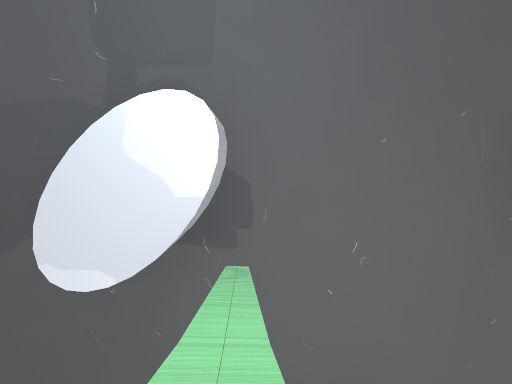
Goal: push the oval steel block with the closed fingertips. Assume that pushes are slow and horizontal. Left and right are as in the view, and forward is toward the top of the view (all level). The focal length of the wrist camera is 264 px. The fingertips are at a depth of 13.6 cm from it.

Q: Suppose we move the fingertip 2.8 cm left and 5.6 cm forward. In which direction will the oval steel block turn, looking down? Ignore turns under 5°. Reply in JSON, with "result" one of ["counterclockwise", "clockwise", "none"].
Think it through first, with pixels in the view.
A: The push goes from (237, 271) to (180, 160).
In the view, it goes mostly up.
The center of mass is at (139, 191). Projected to the push's height, it's at (134, 192).
The push's line passes right of the center of mass.
Pushing up, right of the center of mass, turns it counterclockwise.
Answer: {"result": "counterclockwise"}
